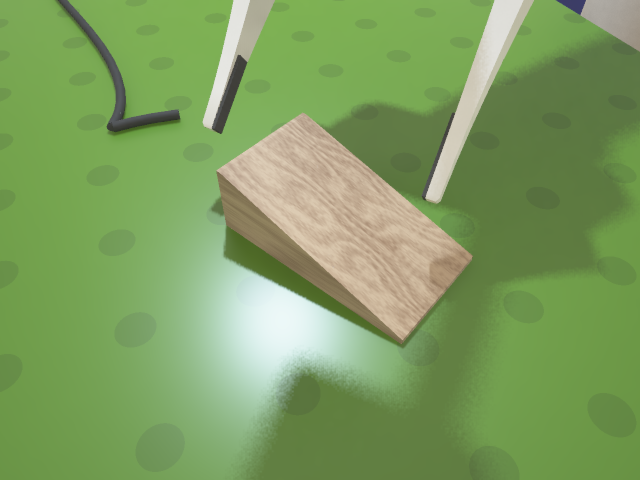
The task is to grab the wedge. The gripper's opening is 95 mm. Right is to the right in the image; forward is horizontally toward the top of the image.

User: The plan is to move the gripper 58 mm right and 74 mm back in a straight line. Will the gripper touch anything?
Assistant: Yes.
